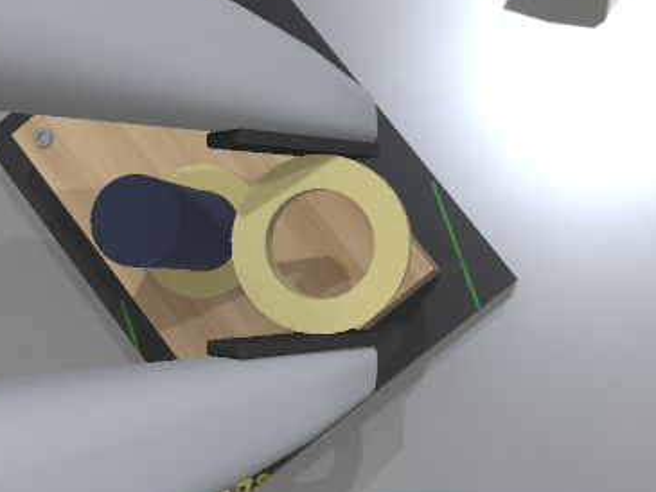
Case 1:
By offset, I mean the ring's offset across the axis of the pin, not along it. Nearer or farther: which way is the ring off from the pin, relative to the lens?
Nearer

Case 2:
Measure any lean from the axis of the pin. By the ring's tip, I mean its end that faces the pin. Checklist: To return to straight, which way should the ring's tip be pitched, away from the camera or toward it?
The tip should be pitched 3° toward the camera.

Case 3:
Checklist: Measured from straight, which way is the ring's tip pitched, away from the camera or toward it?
The tip is pitched 3° away from the camera.

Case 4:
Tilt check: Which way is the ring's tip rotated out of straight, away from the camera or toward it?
The tip is rotated 3° away from the camera.
